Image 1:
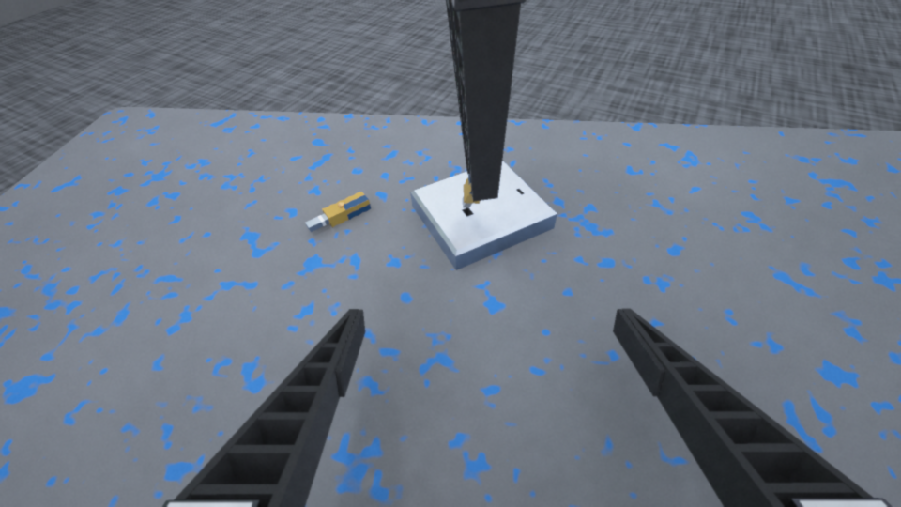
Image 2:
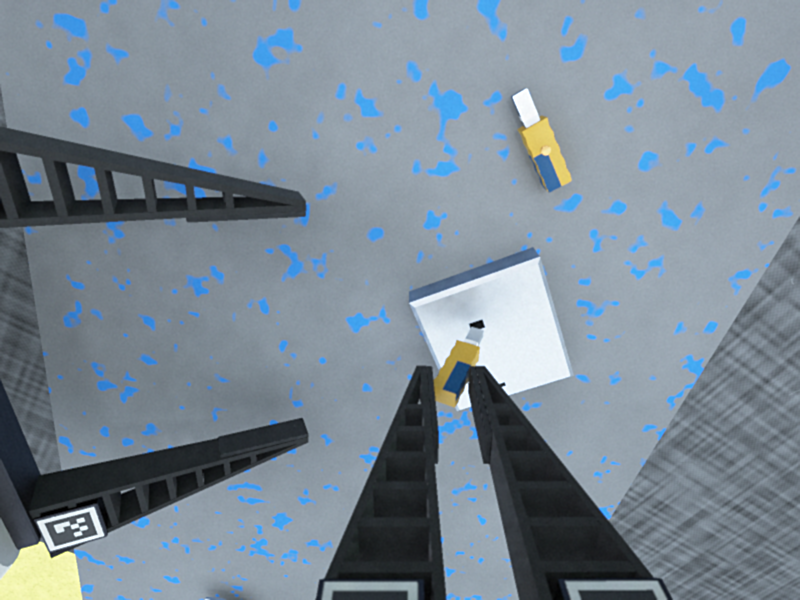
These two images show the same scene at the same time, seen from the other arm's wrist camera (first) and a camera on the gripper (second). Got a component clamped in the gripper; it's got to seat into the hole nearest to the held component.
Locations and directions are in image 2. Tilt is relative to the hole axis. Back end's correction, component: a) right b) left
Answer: a
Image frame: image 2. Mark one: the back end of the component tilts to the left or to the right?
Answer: left
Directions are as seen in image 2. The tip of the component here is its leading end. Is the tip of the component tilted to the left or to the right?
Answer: The tip is tilted to the right.
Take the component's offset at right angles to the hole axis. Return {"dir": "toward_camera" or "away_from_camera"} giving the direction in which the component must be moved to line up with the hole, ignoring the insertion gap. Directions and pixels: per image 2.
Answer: {"dir": "away_from_camera"}
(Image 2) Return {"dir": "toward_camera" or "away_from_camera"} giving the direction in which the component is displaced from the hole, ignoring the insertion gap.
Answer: {"dir": "toward_camera"}
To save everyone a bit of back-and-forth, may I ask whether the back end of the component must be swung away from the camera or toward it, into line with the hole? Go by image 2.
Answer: Toward
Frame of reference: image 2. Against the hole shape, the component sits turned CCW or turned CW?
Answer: CW
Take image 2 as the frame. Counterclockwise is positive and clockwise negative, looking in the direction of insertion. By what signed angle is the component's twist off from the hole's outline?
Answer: -23°
